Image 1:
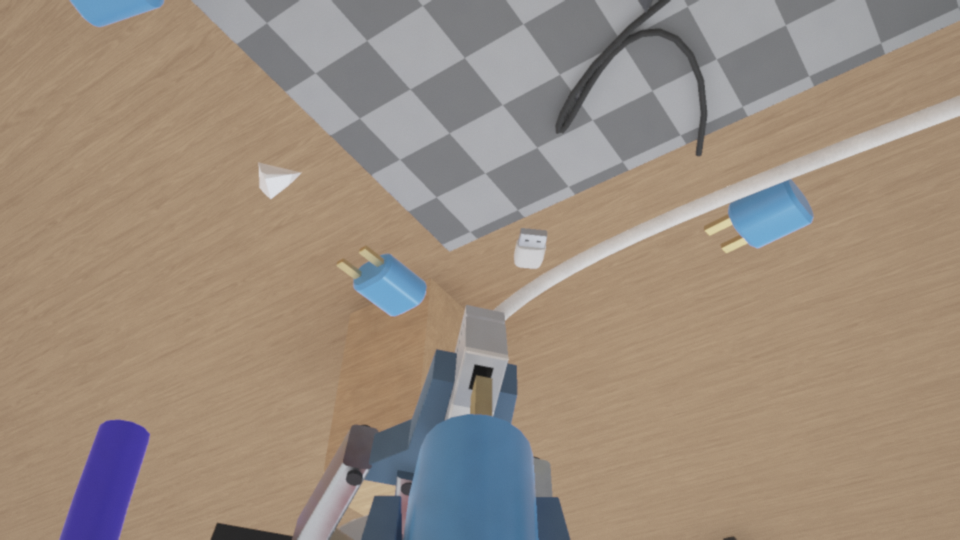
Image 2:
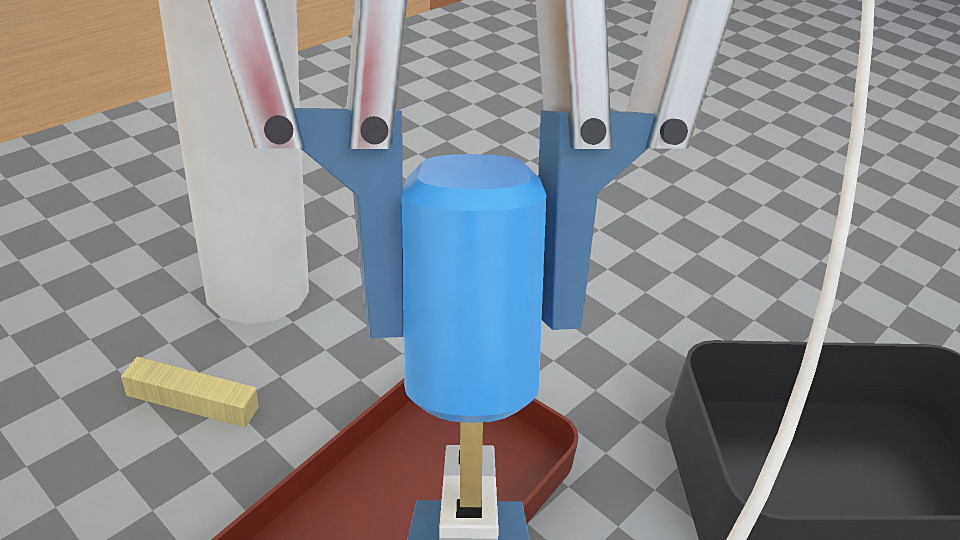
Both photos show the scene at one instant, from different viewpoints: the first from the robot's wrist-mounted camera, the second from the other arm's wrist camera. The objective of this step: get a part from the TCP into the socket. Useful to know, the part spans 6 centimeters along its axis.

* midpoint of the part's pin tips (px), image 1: (471, 422)
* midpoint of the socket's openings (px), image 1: (471, 416)
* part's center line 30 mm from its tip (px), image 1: (468, 509)
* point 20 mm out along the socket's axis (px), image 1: (470, 464)
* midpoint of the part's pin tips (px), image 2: (470, 468)
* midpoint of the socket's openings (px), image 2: (469, 481)
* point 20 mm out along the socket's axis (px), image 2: (471, 387)
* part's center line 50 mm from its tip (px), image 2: (473, 226)
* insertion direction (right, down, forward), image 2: [-0.02, 0.98, 0.22]
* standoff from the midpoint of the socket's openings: 2.8 mm
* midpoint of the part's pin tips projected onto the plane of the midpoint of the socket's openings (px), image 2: (470, 481)
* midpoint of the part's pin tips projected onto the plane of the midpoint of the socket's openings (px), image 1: (471, 416)
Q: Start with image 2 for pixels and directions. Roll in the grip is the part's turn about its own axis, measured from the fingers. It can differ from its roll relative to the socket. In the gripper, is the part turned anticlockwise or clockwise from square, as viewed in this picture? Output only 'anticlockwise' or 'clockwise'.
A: clockwise
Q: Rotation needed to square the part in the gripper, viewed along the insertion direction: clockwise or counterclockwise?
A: Counterclockwise
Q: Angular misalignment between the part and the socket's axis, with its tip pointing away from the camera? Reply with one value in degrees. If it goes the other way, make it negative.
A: 5
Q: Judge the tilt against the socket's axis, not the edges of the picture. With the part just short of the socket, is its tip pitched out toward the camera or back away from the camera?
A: Back away from the camera
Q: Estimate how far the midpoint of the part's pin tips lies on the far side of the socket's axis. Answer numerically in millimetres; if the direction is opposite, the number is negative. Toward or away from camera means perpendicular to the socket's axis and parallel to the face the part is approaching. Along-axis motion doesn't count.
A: 0.0
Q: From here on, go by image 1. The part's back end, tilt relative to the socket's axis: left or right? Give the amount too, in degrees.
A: left, 1 degree
